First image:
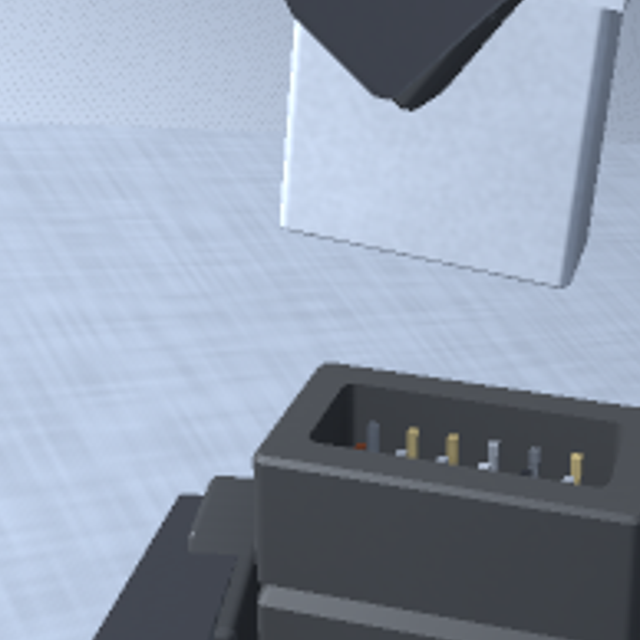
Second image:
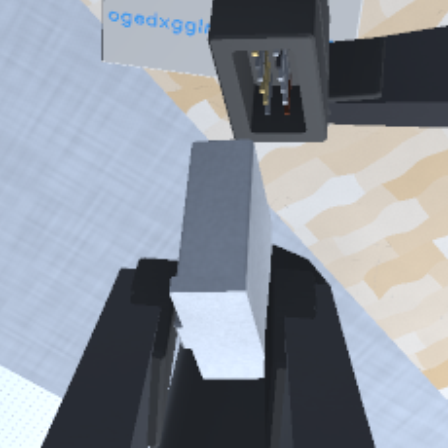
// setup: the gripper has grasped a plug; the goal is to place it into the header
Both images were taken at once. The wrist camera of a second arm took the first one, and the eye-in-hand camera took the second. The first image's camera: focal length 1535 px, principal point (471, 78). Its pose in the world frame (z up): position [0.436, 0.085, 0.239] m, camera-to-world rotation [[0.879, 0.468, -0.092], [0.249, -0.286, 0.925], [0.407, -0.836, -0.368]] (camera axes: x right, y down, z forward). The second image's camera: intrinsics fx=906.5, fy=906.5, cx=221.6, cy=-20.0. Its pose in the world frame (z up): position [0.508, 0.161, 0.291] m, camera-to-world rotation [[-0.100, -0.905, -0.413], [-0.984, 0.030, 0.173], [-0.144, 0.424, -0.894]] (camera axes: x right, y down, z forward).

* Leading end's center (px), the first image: (435, 235)
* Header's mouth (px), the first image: (468, 432)
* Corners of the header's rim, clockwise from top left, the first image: (345, 382), (627, 424), (608, 489), (305, 440)
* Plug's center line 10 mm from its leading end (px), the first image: (450, 107)
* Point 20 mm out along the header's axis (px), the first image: (476, 167)
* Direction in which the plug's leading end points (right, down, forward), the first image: [-0.11, 0.93, 0.36]
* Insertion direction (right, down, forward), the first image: [-0.02, 0.95, 0.30]
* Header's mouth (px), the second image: (271, 94)
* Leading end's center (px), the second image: (233, 184)
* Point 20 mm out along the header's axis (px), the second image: (262, 220)
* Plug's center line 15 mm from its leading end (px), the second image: (227, 282)
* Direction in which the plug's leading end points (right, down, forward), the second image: [0.07, -0.68, 0.73]
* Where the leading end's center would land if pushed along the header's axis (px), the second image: (240, 110)
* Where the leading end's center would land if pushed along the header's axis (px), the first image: (432, 390)
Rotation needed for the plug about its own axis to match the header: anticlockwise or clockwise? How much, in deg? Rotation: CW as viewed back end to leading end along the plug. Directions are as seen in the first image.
1° clockwise
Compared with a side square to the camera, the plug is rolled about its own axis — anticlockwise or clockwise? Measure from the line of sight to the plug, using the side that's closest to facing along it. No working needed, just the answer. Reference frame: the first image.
Clockwise
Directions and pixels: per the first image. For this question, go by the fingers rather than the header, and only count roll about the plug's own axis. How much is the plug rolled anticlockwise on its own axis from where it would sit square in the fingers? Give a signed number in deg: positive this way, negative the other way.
11
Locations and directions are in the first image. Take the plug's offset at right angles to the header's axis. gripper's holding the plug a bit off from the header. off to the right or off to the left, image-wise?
to the left
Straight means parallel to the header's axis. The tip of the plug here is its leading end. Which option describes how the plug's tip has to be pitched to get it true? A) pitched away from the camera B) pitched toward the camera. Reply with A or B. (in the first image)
B
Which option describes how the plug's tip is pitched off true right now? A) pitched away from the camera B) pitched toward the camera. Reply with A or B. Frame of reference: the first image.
A
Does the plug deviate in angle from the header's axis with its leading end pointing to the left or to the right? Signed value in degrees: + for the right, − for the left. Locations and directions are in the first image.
-5
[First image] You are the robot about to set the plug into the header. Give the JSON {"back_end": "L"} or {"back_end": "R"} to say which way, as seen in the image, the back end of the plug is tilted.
{"back_end": "R"}
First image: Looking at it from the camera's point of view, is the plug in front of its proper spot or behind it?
behind
